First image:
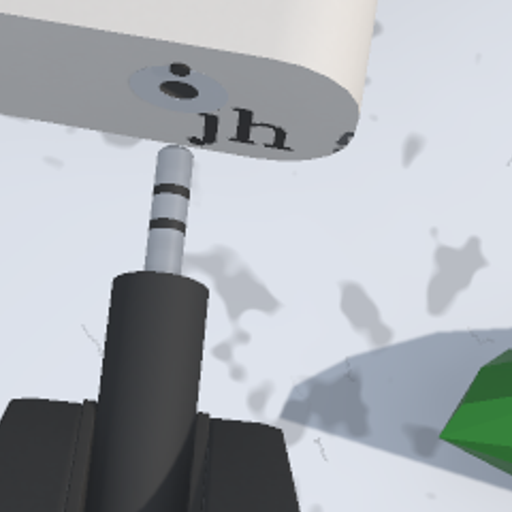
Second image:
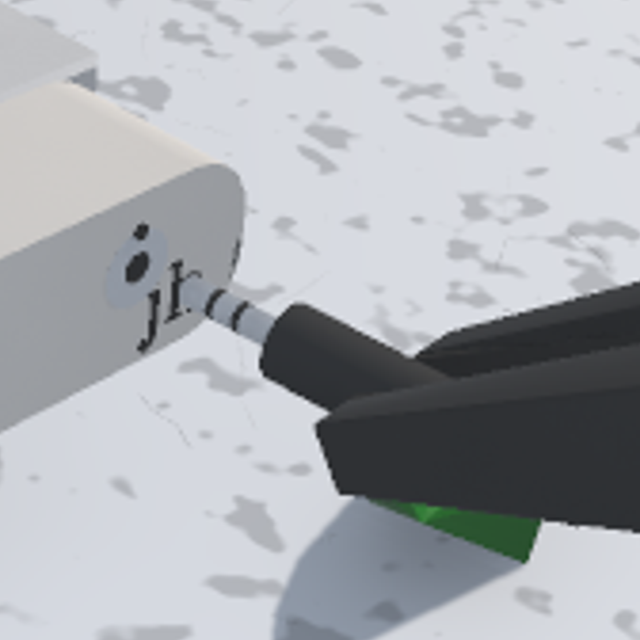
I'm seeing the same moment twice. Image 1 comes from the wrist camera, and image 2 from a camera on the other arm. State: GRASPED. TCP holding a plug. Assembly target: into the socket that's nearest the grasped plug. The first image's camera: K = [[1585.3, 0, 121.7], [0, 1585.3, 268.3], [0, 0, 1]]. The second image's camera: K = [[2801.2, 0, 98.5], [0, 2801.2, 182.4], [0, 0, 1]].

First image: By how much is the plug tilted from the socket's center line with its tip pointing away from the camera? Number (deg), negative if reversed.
-1

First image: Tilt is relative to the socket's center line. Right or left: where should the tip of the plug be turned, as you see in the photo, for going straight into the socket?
right

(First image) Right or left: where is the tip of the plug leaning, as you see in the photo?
left
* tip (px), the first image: (176, 150)
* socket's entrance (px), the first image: (178, 89)
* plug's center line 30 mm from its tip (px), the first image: (141, 454)
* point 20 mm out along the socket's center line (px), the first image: (141, 279)
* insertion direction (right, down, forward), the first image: [0.19, -0.93, 0.32]
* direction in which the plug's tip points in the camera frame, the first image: [0.11, -0.94, 0.31]
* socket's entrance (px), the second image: (137, 267)
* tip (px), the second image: (185, 287)
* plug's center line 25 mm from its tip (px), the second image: (368, 384)
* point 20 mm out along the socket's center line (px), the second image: (270, 346)
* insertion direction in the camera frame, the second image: [-0.70, -0.40, 0.59]
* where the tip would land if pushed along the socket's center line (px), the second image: (142, 263)
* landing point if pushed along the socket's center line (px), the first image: (188, 90)

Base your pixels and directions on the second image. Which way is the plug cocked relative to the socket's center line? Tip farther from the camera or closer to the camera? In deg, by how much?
closer, 4°

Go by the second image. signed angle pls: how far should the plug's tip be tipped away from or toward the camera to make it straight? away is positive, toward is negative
+4°

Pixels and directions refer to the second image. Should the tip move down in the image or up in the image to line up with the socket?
down
